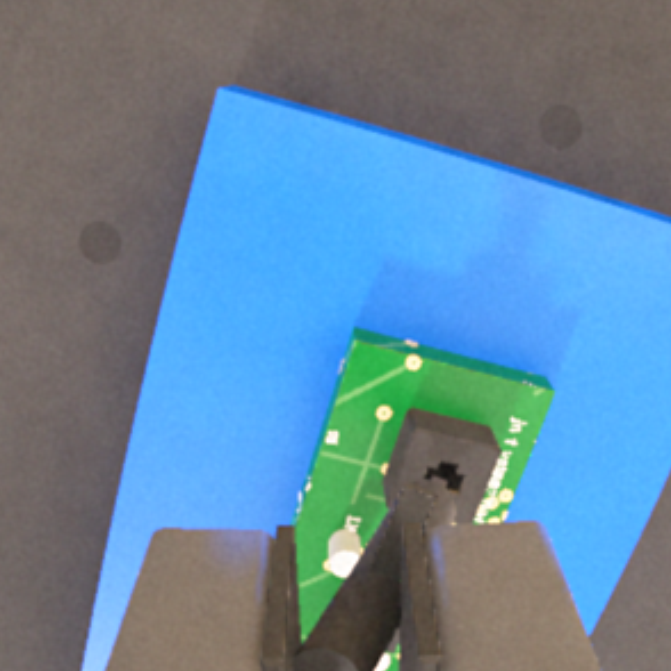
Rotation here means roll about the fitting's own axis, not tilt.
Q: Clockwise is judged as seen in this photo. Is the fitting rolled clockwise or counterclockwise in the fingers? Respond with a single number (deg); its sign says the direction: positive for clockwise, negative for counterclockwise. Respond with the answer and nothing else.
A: 21
